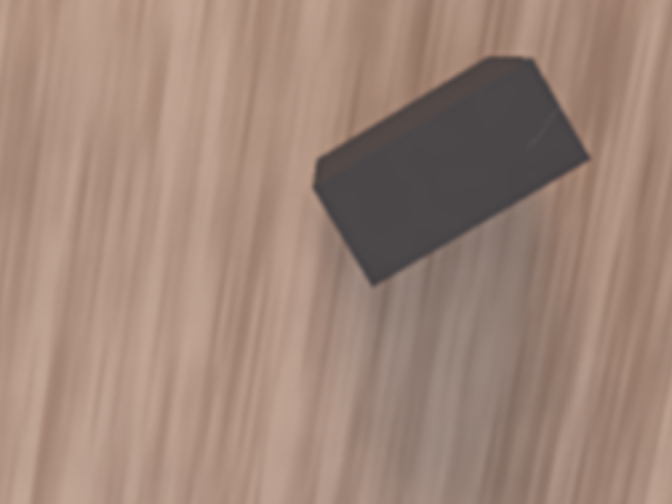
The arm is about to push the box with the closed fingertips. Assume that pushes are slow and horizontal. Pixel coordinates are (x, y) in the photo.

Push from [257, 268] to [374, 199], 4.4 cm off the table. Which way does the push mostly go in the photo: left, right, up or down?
right

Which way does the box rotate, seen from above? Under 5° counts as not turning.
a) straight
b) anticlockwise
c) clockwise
a
